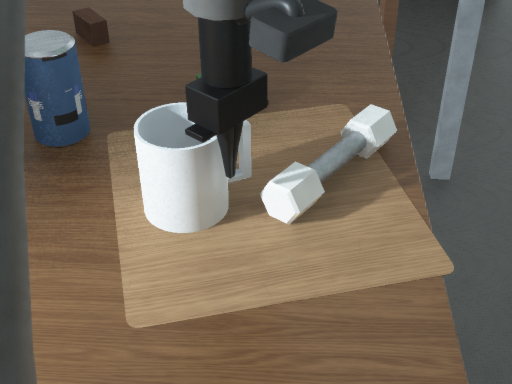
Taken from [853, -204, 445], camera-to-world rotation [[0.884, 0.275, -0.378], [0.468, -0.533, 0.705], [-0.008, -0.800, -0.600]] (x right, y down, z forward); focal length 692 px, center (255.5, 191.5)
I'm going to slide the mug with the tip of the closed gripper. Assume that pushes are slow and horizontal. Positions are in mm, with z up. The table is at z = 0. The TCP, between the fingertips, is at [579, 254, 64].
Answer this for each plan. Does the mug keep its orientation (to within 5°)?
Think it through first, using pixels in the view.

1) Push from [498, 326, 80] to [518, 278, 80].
Center of mass: [189, 172]
Path: [196, 108] to [187, 134]
Looking along the push, its line passes 1 mm right of the center of mass.
That leaves almost no lever to turn it.
Answer: Yes.
